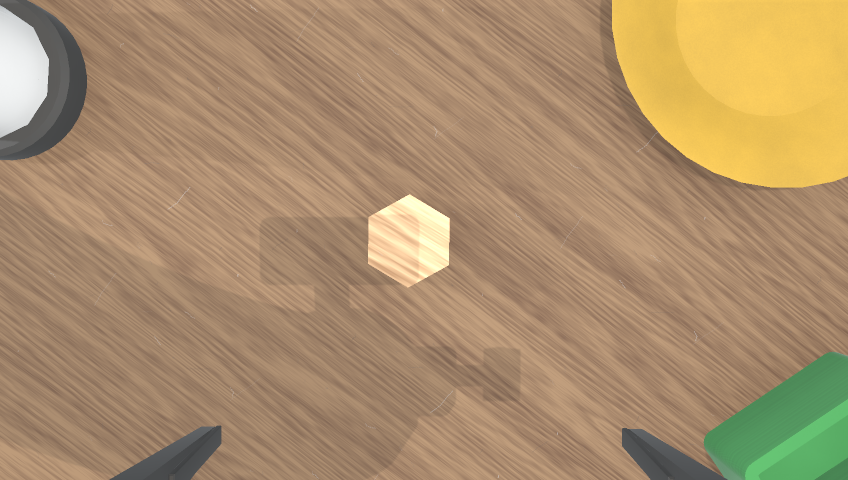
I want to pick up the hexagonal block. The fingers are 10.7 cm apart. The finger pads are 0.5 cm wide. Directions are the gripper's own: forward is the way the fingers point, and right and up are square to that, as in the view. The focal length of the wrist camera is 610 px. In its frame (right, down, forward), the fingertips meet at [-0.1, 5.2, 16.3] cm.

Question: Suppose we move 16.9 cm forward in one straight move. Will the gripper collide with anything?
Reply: No.
